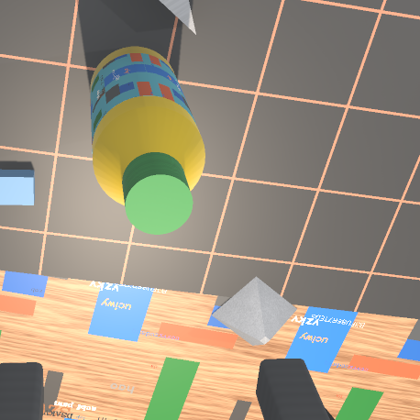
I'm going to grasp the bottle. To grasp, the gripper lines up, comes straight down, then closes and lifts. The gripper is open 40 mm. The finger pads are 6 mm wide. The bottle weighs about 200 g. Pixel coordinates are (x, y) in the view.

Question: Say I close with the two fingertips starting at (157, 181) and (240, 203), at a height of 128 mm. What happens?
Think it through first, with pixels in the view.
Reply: Way in: a finger hits the bottle at (142, 209).
Answer: A finger hits the bottle on the way in.
